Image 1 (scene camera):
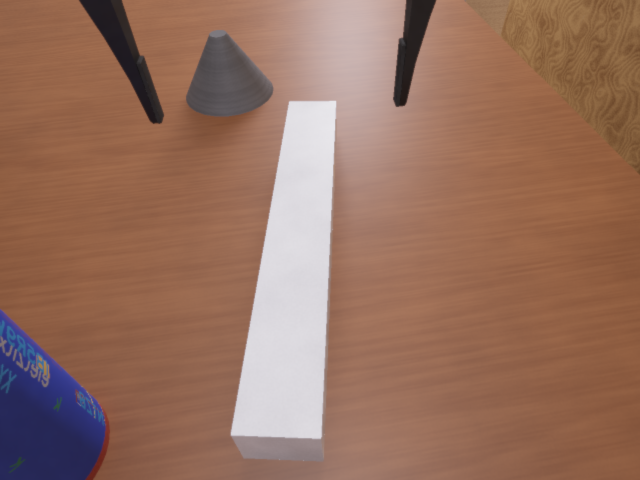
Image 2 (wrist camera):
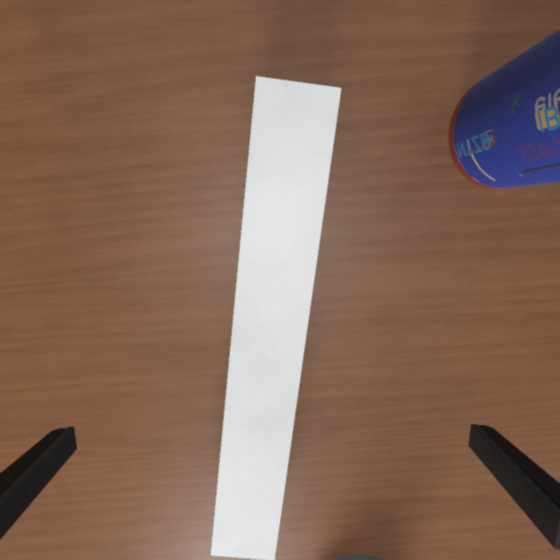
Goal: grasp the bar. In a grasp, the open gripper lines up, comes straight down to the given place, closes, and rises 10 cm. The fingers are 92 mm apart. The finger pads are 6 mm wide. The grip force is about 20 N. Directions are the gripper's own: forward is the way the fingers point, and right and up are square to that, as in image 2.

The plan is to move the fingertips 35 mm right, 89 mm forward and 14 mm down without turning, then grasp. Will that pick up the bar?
No

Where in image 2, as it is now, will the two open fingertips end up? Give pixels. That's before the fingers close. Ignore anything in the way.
(252, 344) and (431, 343)
